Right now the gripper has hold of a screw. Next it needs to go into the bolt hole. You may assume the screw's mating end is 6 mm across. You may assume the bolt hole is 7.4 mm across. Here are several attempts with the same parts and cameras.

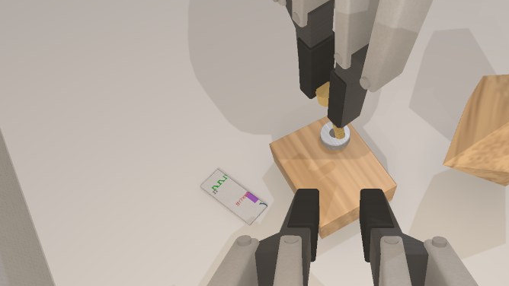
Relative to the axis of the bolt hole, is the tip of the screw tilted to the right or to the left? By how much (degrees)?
right, 11°
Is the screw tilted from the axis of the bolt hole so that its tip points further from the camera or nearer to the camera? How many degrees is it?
nearer, 13°
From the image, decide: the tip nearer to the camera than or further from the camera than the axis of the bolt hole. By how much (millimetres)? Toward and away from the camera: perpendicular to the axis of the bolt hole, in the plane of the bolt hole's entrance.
nearer, 10.3 mm
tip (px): x=340, y=136
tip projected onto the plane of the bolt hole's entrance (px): x=340, y=146

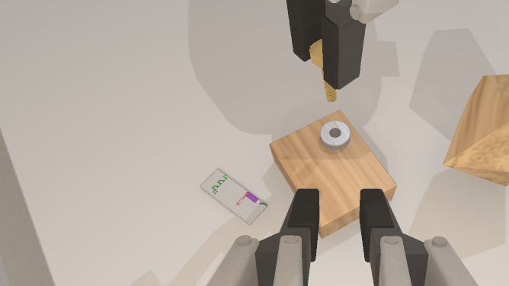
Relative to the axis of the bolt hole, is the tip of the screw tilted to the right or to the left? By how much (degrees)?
right, 6°
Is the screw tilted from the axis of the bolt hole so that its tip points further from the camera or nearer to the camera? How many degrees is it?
nearer, 6°
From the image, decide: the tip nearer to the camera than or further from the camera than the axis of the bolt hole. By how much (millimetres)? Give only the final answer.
further, 2.3 mm
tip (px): x=331, y=98
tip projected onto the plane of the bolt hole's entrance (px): x=332, y=129

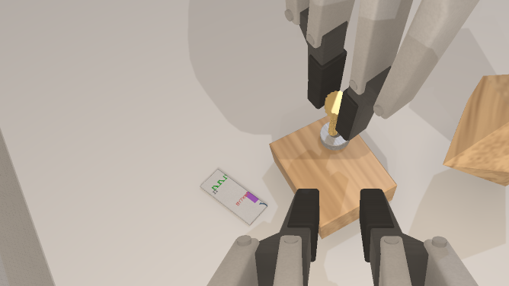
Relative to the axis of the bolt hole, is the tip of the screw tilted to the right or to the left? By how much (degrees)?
left, 6°
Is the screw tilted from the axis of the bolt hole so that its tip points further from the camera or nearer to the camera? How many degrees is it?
further, 8°
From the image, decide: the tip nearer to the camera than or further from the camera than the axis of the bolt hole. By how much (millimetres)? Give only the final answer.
nearer, 1.5 mm
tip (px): x=332, y=131
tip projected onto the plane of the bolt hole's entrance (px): x=332, y=134

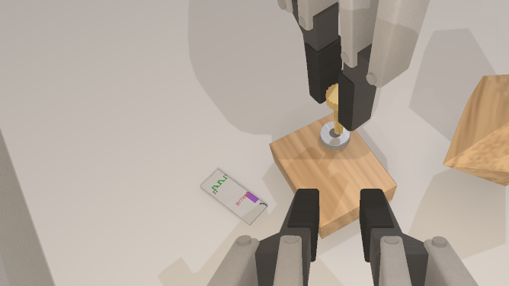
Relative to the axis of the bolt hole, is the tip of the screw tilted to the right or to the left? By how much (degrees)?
0°
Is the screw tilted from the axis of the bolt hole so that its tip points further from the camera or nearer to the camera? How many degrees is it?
0°
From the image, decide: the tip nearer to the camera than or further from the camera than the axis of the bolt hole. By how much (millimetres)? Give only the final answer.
nearer, 2.6 mm
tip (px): x=338, y=130
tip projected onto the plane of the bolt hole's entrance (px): x=338, y=136

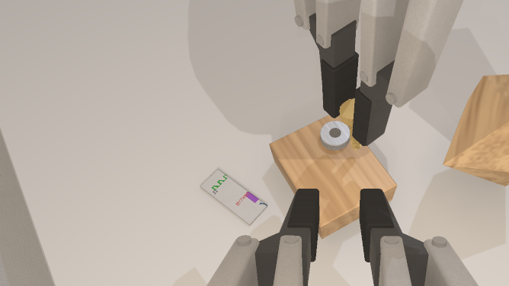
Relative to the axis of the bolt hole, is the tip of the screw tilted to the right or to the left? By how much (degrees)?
right, 6°
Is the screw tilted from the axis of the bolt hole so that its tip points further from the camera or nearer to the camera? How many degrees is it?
nearer, 3°
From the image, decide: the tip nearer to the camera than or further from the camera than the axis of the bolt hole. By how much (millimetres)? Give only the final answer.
nearer, 11.3 mm
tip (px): x=356, y=145
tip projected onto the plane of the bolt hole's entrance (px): x=355, y=148

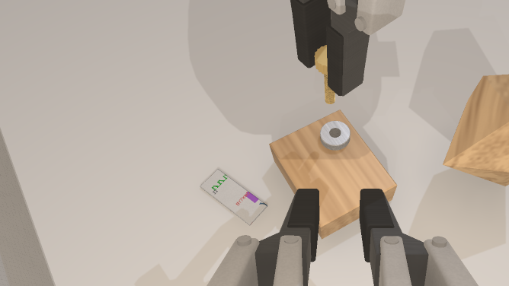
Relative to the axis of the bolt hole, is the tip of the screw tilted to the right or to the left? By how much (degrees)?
0°
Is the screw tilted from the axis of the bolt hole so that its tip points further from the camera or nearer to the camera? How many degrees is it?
0°
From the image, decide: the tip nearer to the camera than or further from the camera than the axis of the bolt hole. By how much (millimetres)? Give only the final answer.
further, 5.3 mm
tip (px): x=330, y=100
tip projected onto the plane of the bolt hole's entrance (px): x=330, y=125

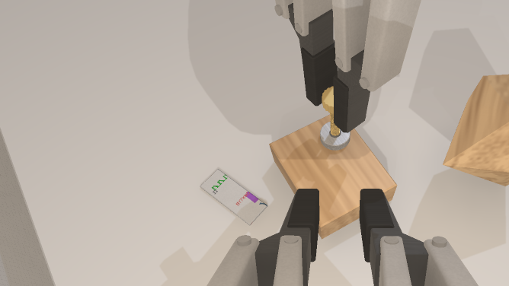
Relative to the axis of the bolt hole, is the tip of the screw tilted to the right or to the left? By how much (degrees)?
0°
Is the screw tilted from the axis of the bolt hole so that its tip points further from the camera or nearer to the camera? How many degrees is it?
0°
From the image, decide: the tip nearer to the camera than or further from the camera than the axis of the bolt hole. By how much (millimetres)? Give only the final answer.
0.0 mm
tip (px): x=335, y=132
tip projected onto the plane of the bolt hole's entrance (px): x=335, y=132
